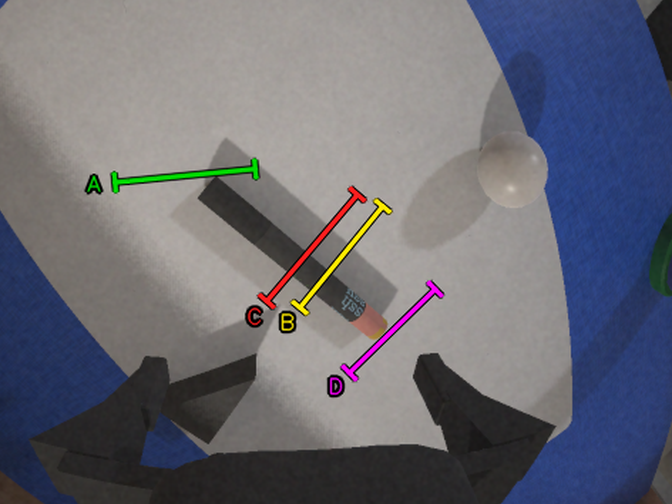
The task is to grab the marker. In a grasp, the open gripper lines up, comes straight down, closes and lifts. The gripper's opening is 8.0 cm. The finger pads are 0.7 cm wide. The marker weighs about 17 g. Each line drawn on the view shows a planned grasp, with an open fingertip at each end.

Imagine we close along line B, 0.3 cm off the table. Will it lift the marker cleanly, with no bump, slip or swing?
Yes
